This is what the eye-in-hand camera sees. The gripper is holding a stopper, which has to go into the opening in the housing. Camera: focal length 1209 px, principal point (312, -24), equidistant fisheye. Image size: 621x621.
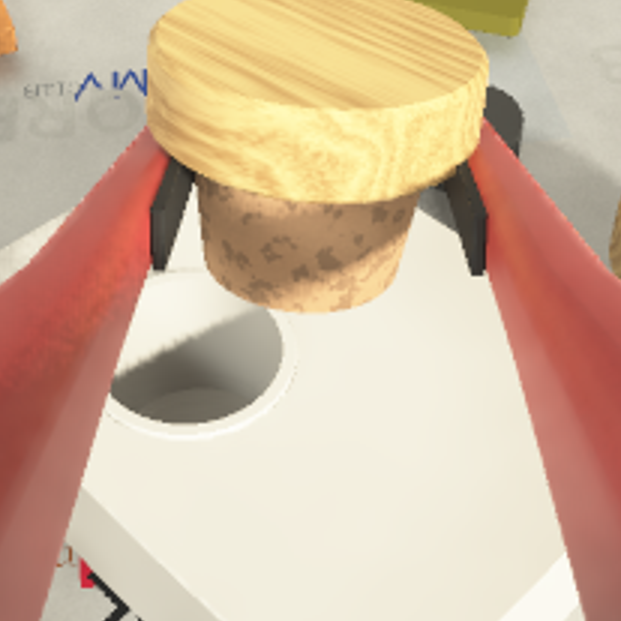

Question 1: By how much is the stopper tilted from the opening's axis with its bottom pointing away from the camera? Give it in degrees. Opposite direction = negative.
-13
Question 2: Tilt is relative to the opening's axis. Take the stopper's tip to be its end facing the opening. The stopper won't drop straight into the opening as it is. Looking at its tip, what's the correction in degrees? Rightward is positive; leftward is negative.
+5°
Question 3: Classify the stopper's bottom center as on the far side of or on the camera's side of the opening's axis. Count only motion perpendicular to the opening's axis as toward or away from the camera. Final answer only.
camera's side
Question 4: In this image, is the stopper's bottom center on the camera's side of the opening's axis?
yes
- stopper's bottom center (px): (300, 257)
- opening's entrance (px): (188, 348)
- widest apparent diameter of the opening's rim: 189 px
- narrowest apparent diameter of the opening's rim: 144 px
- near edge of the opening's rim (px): (189, 424)
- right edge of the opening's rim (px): (282, 343)
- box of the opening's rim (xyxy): [93, 279, 282, 424]
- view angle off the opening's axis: 40°
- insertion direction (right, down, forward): [0.00, 0.84, 0.54]
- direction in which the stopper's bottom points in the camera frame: [-0.08, 0.94, 0.33]
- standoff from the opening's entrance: 35.9 mm
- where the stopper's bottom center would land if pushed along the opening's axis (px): (301, 412)
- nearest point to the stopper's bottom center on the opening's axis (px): (172, 191)
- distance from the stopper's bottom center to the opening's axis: 22.7 mm
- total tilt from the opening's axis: 14°
